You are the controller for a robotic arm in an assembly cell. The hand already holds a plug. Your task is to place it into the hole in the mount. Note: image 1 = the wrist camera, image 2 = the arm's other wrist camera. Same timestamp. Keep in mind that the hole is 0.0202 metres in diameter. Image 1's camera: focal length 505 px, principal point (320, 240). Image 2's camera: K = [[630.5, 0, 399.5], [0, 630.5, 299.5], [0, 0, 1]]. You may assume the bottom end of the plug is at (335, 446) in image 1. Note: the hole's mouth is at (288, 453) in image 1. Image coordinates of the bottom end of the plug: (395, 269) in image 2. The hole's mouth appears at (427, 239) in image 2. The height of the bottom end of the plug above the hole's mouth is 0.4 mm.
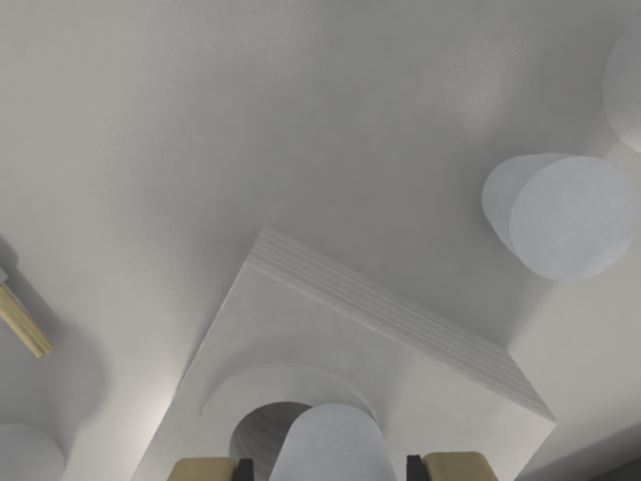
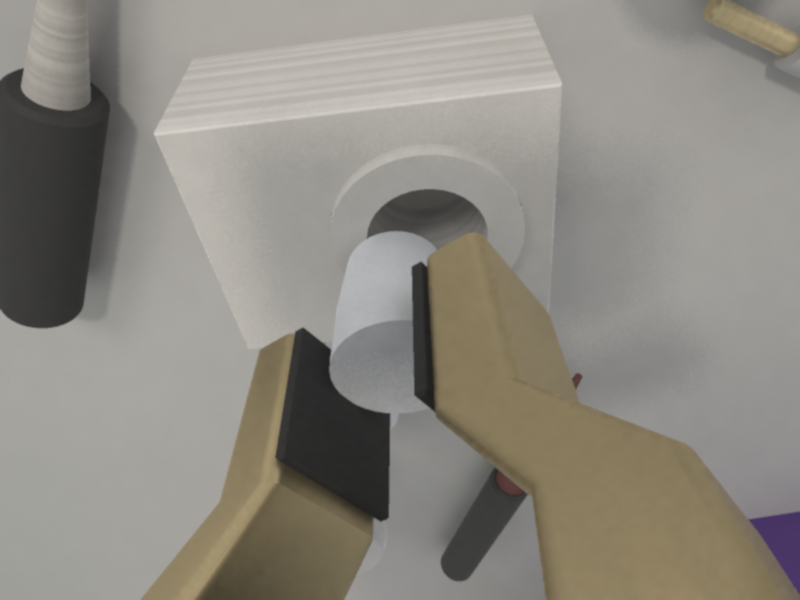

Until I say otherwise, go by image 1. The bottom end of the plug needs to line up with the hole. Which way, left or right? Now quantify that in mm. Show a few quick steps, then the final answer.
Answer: Leading end at (335, 446), hole at (288, 453)
Gap along the axis ≈ 0.4 mm
Pushed straight in, it lands at (335, 444)
Its miss has a component of 46.6 px right
Scale that way ≈ 5.9 px/mm
Offset = 46.6 / 5.9 = 7.9 mm
Answer: Left, 7.9 mm
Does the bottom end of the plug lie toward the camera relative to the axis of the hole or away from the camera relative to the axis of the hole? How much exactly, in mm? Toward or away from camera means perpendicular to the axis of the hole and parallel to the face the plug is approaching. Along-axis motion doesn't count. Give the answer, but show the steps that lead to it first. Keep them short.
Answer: Image 1: leading end at (335, 446), hole at (288, 453)
Image 2: leading end at (395, 269), hole at (427, 239)
Let g be the gap along the axis, d the offset away from image 1's camera, and s the offset to the right in image 1
s ≈ 7.9 mm
In image 1 it looks -1.9 mm out along the axis: 0.62 g + 0.78 d - 0.05 s = -1.9
In image 2 it looks 4.7 mm out along the axis: 0.63 g - 0.69 d + 0.37 s = 4.7
Solving: g = 0.4 mm, d = -2.2 mm
Answer: Toward, 2.2 mm
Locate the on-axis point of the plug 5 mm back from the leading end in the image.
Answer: (334, 467)
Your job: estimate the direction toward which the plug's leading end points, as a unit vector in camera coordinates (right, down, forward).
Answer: [0.05, -0.26, 0.96]
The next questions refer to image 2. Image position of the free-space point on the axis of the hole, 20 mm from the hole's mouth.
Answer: (433, 327)
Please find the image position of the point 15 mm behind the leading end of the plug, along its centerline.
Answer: (398, 331)
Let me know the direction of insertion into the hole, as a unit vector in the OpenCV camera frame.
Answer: [-0.01, -0.70, 0.72]
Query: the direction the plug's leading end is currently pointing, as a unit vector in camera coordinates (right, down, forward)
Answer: [-0.04, -0.68, 0.73]
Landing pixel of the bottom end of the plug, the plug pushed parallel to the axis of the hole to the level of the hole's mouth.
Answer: (395, 268)
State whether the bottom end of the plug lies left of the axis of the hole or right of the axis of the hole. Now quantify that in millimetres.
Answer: Left, 5.7 mm
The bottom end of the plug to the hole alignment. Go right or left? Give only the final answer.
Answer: Right
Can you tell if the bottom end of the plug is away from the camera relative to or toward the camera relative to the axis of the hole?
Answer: Away
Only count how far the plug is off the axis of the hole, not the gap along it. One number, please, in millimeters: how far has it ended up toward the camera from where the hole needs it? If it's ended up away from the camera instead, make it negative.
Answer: -5.9 mm
